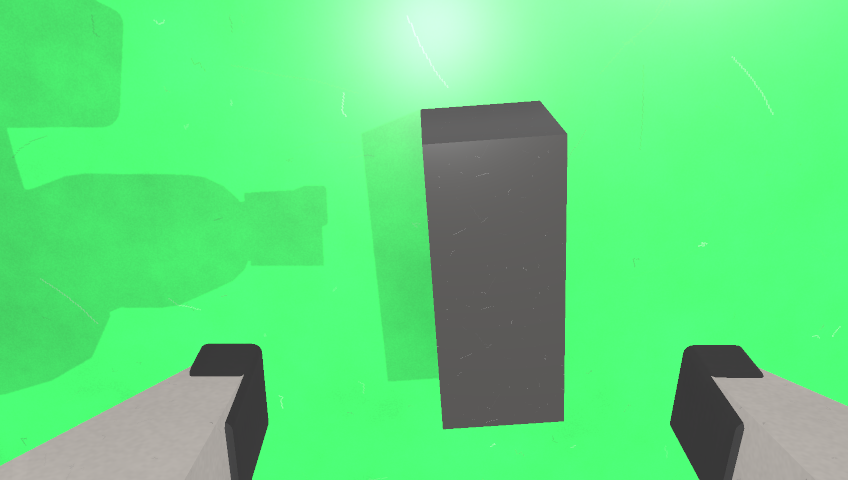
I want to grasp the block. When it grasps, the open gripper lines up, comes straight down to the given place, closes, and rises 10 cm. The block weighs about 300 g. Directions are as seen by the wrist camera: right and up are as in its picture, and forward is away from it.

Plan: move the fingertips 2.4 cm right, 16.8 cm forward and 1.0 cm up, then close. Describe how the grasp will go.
It's held firmly, and lifts cleanly.

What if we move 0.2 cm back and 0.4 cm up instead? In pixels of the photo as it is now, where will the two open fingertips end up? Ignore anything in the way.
(263, 365) and (679, 366)

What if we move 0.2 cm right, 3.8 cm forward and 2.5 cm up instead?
(317, 233) and (622, 235)

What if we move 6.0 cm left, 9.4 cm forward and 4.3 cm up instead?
(135, 175) and (358, 176)

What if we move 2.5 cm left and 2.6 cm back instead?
(10, 430) and (546, 430)

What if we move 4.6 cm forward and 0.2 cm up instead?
(312, 333) and (601, 334)

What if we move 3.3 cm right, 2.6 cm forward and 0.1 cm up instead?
(460, 352) and (790, 352)
